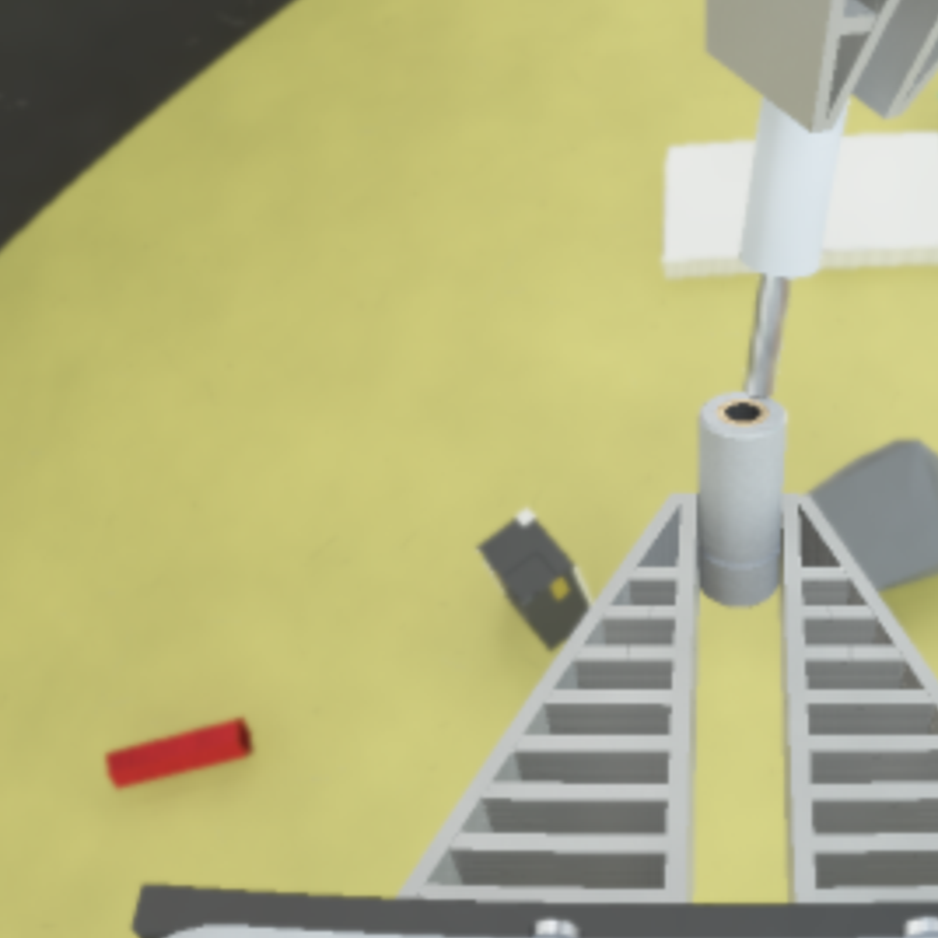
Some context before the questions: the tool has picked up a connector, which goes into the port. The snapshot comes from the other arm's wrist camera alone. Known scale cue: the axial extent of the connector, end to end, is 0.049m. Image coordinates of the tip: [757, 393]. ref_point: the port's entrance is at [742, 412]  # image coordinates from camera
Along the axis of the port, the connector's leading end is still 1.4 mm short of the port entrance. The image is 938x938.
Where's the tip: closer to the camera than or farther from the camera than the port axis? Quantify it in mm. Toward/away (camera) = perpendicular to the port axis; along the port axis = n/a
2.1 mm farther

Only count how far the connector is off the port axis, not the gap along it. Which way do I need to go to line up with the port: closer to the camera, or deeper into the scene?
Closer to the camera.

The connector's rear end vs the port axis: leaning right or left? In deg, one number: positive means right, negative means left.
6

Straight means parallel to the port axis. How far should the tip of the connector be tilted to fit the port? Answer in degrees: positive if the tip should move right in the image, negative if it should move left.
+6°
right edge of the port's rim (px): [761, 413]
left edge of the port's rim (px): [724, 412]
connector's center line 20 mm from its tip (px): [781, 244]
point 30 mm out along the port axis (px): [750, 180]
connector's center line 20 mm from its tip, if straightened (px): [763, 243]
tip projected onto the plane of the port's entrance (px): [757, 404]
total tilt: 6°
